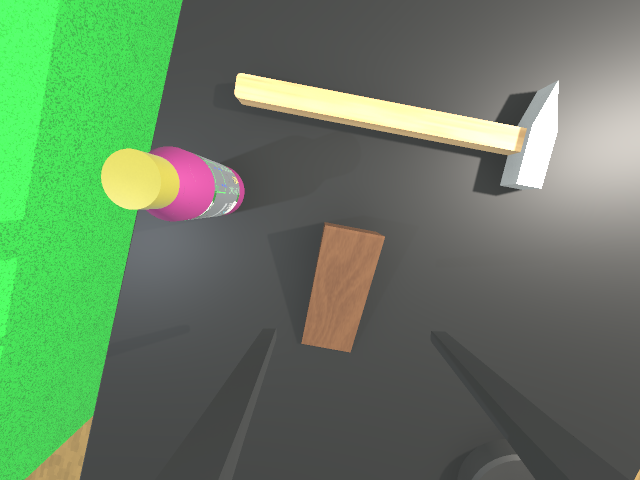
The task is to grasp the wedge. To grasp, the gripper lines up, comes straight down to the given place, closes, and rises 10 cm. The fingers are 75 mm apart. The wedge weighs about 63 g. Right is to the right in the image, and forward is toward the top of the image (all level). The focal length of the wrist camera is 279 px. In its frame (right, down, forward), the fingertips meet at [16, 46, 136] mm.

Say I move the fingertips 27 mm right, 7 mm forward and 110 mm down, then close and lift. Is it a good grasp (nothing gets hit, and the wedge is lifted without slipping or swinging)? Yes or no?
No

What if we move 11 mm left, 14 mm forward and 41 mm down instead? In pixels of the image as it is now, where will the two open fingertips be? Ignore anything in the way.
[268, 281] and [389, 283]

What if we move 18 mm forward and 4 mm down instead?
[277, 295] and [429, 297]

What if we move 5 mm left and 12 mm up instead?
[261, 344] and [429, 347]

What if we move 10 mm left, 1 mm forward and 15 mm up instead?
[246, 346] and [420, 349]

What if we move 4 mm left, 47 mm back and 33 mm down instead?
[279, 379] and [399, 381]

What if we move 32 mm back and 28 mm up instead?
[266, 441] and [454, 444]

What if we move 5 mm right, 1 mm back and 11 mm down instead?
[289, 324] and [432, 327]
